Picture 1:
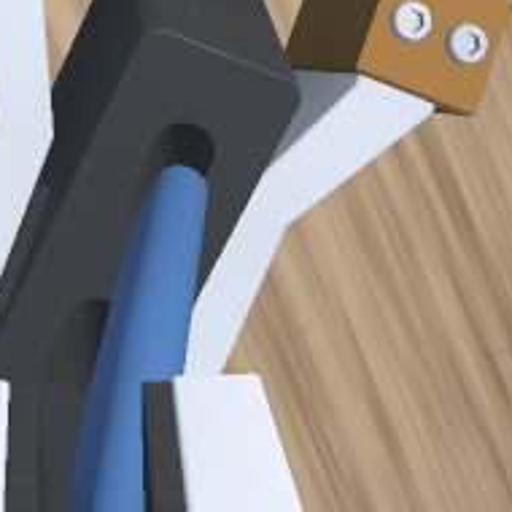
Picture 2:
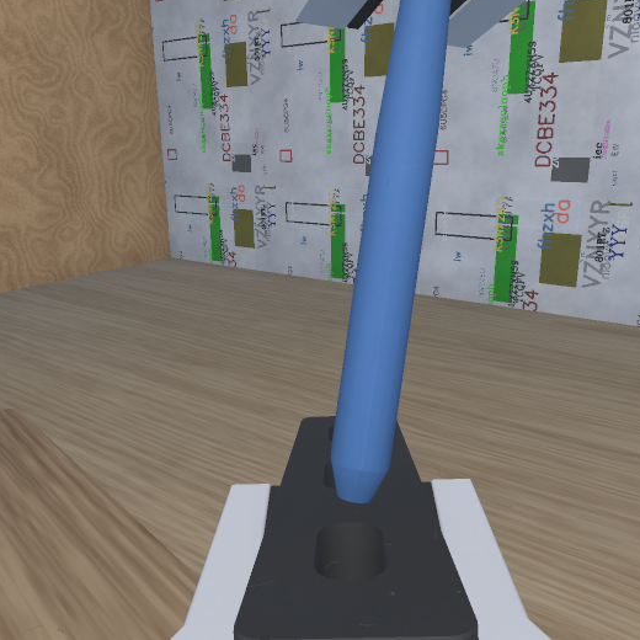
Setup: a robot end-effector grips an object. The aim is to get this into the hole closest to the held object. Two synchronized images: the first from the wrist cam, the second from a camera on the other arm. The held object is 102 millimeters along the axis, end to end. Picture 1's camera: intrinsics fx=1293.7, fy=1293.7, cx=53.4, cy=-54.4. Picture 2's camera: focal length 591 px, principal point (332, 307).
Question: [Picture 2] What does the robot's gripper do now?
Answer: Tilt the object's rear end 10° left, pivoting on its leading end. Shift the object 0.6 mm left. Then slide it straight in.
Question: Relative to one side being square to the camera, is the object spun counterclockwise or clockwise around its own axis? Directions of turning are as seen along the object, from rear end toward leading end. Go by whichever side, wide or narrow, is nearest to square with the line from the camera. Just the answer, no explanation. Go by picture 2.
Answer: Counterclockwise
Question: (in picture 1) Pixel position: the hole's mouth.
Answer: (171, 175)
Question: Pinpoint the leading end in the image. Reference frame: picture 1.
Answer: (170, 200)
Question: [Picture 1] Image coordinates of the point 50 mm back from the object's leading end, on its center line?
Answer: (113, 491)
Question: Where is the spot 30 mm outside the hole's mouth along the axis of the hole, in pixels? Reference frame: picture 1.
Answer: (194, 329)
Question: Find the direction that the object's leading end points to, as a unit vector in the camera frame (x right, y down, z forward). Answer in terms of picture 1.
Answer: [0.17, -0.25, 0.95]
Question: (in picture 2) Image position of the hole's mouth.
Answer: (350, 548)
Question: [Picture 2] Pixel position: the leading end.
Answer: (354, 489)
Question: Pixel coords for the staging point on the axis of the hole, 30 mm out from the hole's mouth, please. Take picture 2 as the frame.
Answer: (341, 263)
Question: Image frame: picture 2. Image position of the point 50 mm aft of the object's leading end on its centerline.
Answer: (422, 11)
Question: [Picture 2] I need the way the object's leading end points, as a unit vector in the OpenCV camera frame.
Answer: [-0.14, 0.99, 0.03]
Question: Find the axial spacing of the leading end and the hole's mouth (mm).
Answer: 6.2 mm
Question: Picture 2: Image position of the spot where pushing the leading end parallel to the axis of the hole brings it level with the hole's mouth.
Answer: (355, 548)
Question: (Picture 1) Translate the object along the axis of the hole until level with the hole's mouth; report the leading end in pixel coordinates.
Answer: (166, 173)
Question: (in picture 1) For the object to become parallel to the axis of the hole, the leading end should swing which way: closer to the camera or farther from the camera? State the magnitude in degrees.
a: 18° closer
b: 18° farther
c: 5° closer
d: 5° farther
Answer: c
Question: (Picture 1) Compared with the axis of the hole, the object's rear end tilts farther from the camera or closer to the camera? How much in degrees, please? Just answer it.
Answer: Closer, 5°
